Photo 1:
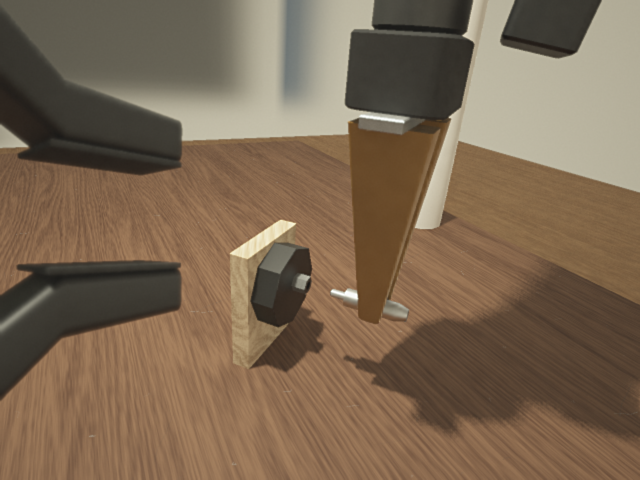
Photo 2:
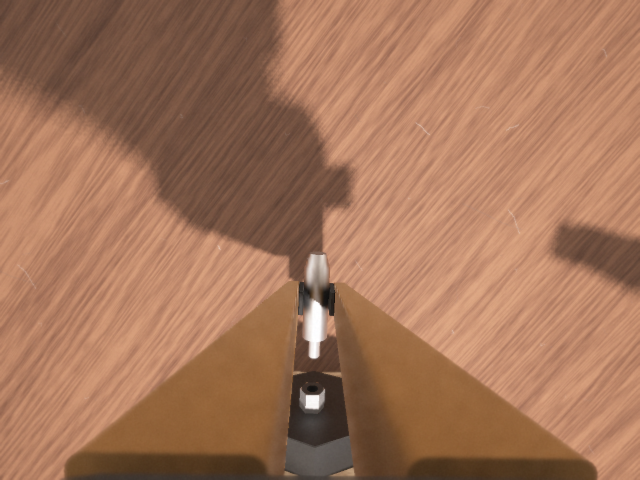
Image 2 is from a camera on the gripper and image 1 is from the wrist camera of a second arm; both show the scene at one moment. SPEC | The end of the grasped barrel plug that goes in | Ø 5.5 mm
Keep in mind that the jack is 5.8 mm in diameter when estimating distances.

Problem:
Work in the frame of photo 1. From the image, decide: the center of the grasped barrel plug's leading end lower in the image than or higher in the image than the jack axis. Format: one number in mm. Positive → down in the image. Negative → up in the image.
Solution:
0.0
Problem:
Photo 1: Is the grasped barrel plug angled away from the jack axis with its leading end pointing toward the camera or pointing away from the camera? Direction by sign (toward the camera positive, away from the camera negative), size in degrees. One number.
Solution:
0
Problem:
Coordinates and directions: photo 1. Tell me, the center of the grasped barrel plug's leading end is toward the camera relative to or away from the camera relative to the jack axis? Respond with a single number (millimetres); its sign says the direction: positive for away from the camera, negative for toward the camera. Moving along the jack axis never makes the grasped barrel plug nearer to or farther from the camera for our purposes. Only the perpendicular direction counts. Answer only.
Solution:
0.0
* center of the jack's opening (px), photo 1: [308, 285]
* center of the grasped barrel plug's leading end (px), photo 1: [331, 292]
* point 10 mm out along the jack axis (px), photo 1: [321, 289]
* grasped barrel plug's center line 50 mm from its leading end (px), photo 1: [402, 314]
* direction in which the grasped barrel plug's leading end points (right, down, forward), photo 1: [-0.91, -0.23, 0.34]
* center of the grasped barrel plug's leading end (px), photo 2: [313, 356]
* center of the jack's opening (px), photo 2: [312, 388]
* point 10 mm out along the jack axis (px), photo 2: [313, 370]
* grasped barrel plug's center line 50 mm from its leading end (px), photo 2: [317, 259]
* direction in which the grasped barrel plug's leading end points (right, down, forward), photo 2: [-0.04, 0.99, 0.15]
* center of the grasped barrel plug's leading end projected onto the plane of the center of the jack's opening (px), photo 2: [312, 388]
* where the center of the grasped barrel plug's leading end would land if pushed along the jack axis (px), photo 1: [308, 285]
